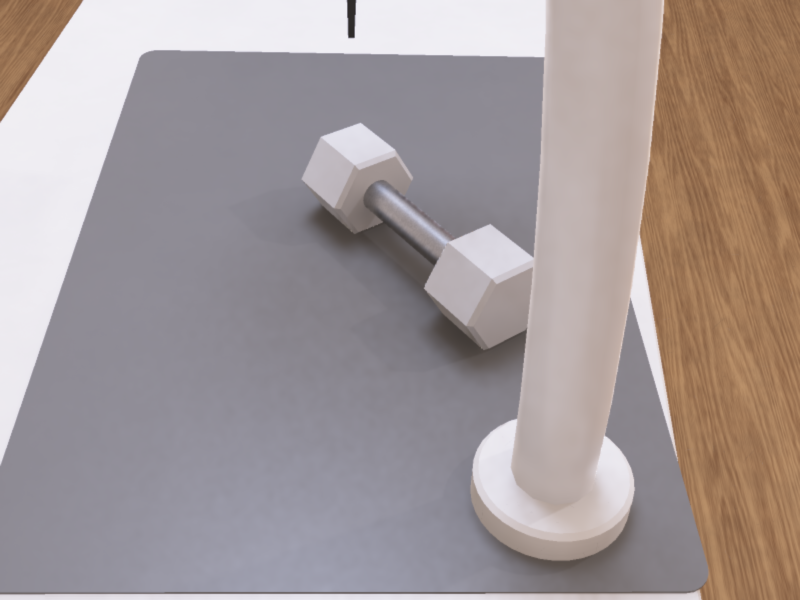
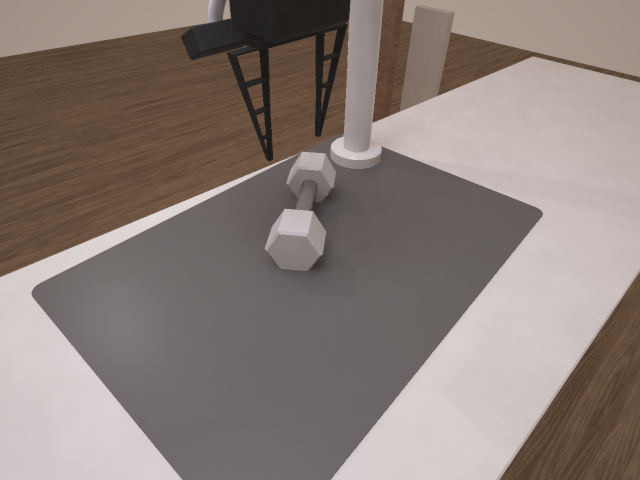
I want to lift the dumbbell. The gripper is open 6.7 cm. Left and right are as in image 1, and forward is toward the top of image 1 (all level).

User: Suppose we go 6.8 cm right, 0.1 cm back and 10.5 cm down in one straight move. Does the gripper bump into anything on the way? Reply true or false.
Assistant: false
